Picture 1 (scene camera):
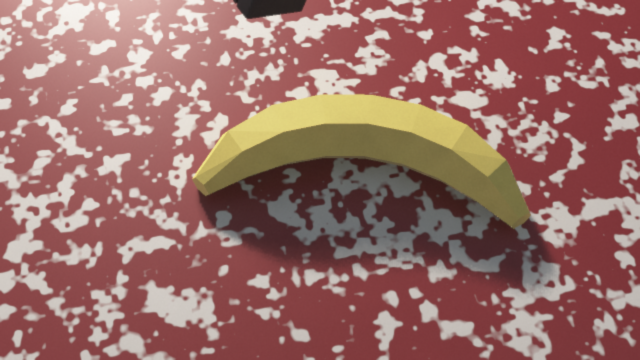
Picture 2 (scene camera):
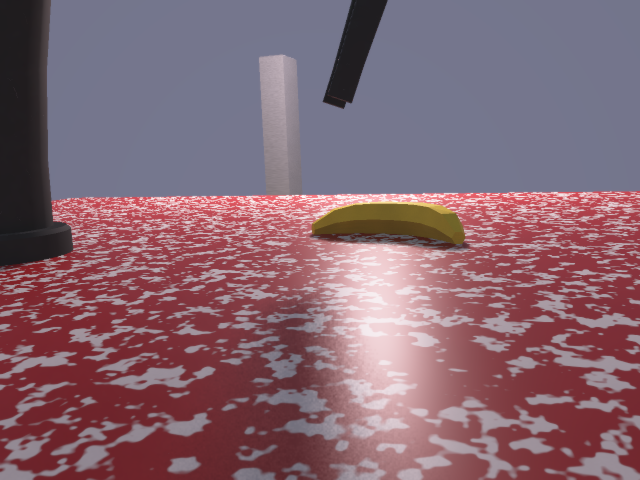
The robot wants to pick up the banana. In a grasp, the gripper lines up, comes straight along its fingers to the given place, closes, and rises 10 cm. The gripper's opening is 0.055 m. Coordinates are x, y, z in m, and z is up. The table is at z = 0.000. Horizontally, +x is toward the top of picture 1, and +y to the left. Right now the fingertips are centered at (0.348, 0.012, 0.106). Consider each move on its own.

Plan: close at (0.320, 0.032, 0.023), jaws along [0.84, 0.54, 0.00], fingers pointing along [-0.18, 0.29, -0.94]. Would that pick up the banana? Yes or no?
No

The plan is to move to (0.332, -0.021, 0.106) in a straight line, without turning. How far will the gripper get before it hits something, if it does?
All the way

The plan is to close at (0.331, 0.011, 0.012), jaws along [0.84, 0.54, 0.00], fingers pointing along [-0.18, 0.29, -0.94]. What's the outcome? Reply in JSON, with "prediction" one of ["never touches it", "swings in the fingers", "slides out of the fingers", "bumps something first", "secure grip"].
{"prediction": "secure grip"}

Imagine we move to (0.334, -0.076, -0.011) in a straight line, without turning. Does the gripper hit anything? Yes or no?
Yes

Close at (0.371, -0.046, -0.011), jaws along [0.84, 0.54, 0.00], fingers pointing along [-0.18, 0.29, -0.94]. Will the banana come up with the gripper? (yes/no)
no

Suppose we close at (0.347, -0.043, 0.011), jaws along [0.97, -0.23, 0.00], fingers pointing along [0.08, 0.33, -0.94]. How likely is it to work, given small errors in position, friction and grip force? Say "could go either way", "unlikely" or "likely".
likely

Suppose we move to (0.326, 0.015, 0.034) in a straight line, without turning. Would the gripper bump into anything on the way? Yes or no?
No

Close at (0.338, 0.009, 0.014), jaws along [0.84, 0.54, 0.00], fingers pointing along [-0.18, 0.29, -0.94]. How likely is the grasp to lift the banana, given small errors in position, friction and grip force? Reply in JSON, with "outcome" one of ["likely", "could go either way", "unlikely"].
{"outcome": "could go either way"}

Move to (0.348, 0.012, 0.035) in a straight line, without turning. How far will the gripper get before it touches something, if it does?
All the way
